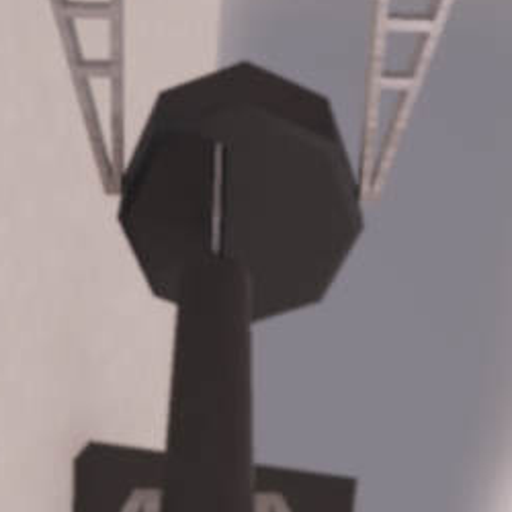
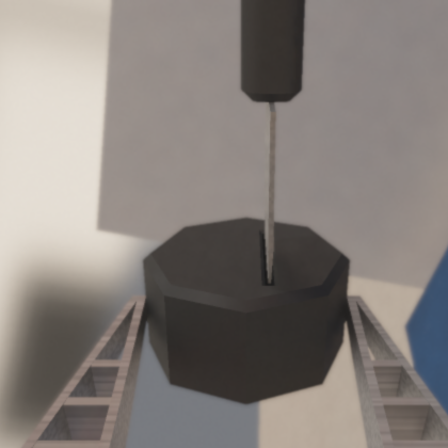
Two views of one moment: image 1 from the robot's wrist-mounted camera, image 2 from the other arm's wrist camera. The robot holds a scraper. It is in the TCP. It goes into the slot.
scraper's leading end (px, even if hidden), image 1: (217, 199)
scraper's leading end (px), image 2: (267, 259)
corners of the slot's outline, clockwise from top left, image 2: (262, 230), (270, 230), (274, 284), (265, 284)
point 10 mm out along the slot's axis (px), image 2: (268, 213)
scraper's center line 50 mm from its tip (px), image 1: (212, 342)
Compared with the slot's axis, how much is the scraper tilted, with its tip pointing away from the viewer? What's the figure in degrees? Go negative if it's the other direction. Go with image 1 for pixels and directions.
0
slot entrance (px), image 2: (268, 255)
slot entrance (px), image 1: (215, 220)
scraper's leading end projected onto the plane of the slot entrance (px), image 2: (267, 264)
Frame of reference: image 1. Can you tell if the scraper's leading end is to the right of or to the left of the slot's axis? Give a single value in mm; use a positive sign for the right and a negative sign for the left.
0.2
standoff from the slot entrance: 1.3 mm
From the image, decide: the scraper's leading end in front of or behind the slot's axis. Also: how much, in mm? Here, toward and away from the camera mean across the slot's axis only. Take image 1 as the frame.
in front, 4.9 mm
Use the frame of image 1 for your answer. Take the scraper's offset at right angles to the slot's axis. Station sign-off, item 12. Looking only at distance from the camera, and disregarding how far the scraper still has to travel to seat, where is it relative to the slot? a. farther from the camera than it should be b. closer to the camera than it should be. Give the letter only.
b
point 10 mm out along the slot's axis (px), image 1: (214, 244)
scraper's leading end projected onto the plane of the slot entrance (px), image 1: (217, 196)
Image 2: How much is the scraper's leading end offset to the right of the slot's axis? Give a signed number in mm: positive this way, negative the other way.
0.0
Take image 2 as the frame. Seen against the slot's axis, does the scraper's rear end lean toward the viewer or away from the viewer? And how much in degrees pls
0°
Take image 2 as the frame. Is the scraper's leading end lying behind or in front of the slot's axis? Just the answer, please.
in front
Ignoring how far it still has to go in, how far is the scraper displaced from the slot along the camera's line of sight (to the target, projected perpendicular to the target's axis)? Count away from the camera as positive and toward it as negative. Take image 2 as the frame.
-4.9 mm
